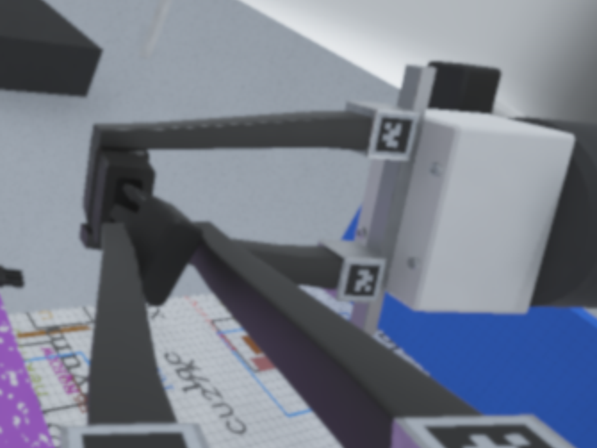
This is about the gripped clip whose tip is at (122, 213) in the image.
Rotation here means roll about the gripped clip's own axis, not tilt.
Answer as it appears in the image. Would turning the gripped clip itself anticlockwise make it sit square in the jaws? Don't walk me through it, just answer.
yes

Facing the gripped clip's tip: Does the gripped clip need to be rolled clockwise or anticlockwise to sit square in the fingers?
clockwise

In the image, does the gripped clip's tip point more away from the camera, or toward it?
away
